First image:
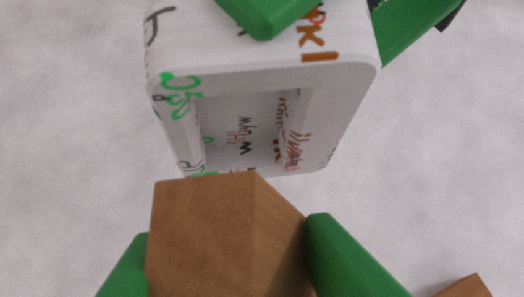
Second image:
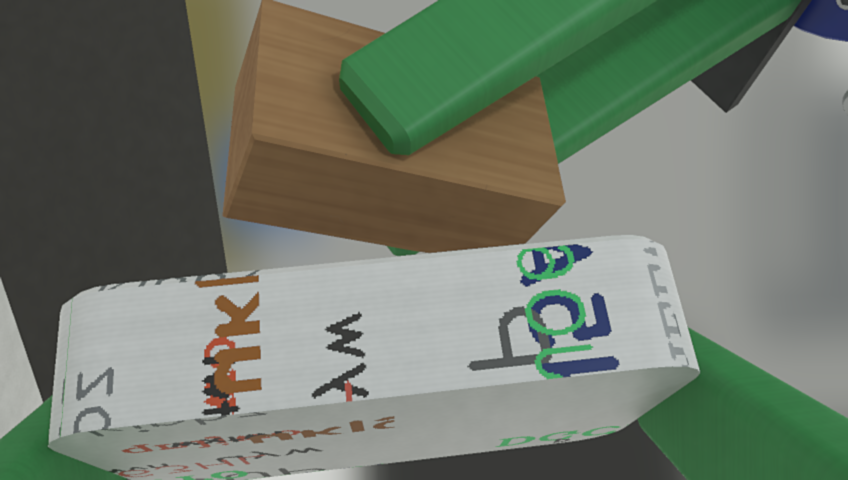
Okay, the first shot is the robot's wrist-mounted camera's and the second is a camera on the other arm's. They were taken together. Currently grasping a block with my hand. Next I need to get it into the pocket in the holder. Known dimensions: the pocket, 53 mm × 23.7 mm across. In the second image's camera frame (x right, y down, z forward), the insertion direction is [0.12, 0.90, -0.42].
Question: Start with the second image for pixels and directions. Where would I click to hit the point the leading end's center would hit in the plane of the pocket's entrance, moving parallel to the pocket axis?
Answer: x=409, y=326

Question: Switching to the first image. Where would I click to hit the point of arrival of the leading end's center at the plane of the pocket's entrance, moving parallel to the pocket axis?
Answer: x=245, y=134

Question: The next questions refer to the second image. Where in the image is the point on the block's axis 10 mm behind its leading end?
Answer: x=393, y=161

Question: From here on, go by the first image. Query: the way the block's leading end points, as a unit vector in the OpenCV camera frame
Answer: [0.02, -0.92, 0.40]

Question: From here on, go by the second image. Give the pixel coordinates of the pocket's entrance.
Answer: x=361, y=331

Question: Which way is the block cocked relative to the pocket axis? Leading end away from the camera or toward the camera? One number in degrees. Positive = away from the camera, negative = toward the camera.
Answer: -8

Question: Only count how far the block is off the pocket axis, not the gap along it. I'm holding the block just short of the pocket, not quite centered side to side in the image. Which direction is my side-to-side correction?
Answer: Leftward.

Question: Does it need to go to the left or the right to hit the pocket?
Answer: left

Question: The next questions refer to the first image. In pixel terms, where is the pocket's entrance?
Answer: x=245, y=144

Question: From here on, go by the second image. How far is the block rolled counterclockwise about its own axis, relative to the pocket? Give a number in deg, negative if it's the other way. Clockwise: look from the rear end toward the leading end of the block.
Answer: 23

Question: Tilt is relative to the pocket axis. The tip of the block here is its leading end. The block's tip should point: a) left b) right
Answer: b

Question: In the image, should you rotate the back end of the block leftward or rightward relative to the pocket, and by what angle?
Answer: Leftward, 3°

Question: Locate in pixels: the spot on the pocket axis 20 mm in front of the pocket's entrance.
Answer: x=350, y=208

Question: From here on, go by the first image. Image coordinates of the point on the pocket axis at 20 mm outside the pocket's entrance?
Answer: x=254, y=221

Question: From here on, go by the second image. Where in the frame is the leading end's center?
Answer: x=396, y=211

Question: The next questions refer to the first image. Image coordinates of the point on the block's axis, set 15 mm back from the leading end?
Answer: x=252, y=278

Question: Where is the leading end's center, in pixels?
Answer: x=254, y=210

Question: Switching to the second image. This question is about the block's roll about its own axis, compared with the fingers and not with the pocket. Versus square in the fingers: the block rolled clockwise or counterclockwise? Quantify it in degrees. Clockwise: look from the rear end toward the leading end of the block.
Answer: counterclockwise, 23°
